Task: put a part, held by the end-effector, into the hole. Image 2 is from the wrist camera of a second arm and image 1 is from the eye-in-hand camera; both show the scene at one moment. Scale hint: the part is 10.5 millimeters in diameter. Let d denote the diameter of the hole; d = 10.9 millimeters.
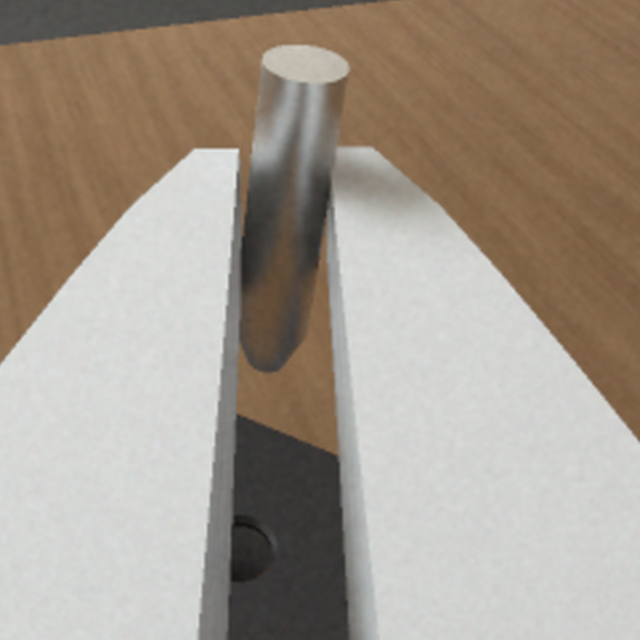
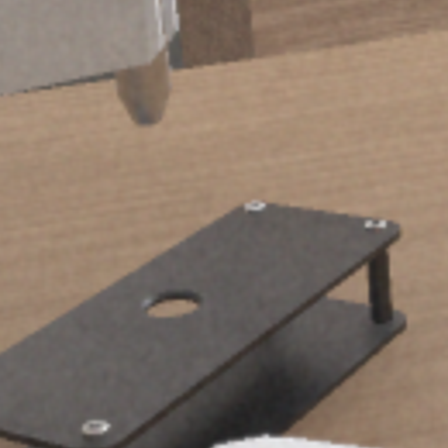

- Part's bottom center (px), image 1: (265, 359)
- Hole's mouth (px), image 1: (238, 547)
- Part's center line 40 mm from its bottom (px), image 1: (299, 110)
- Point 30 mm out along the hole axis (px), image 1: (242, 409)
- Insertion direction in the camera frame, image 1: [-0.02, 0.88, 0.47]
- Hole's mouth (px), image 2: (171, 303)
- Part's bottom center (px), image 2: (147, 120)
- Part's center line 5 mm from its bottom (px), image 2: (145, 96)
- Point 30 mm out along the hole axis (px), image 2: (155, 163)
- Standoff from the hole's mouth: 40 mm
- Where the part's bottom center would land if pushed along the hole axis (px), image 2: (170, 309)
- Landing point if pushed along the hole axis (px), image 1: (258, 547)
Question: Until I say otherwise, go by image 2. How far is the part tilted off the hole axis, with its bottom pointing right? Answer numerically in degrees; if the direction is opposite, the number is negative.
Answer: 0
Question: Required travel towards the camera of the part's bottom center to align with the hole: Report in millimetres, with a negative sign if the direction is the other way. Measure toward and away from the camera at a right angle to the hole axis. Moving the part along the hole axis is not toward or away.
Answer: -3
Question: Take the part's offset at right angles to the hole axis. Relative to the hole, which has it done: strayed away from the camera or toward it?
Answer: toward
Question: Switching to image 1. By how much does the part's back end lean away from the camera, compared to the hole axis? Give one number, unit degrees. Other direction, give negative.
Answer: 1
